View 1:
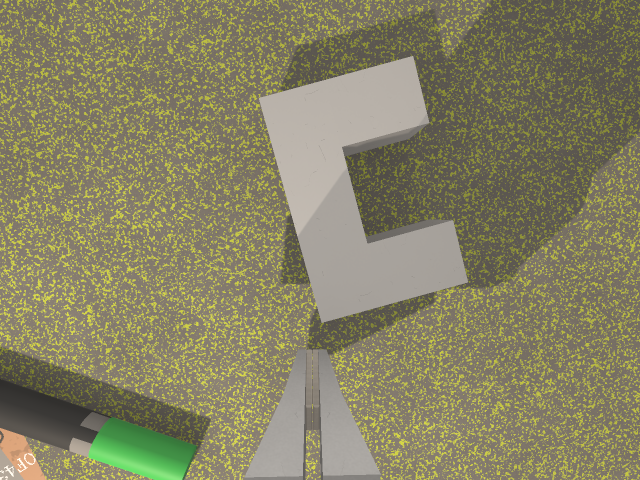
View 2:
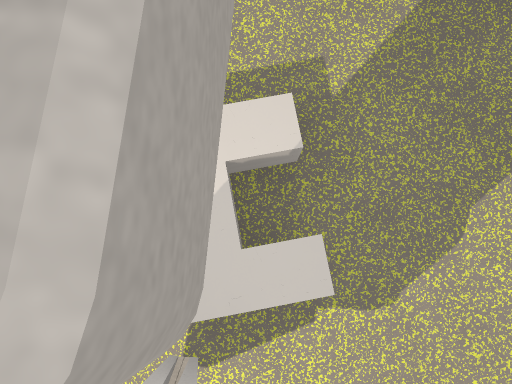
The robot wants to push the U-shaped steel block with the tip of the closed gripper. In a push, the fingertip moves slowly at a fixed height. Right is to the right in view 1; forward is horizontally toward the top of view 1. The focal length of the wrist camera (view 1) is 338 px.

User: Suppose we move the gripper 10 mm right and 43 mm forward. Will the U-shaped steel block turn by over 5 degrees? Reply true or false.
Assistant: false

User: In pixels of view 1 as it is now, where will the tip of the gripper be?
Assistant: (334, 262)

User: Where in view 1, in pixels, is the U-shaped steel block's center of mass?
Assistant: (351, 197)

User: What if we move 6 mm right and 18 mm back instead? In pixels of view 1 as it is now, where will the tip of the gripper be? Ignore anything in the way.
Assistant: (325, 399)
